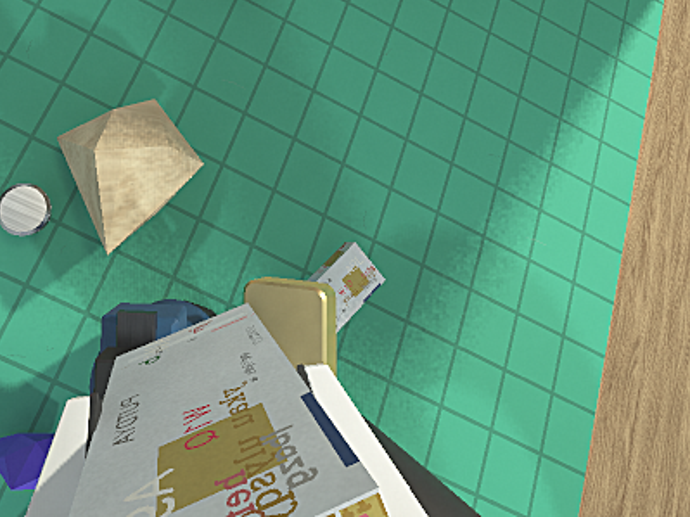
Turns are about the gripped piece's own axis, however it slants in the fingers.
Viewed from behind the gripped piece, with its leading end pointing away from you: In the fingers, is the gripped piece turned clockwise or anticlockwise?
anticlockwise

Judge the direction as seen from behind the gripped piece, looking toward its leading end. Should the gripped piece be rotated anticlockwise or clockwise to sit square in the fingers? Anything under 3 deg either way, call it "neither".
clockwise
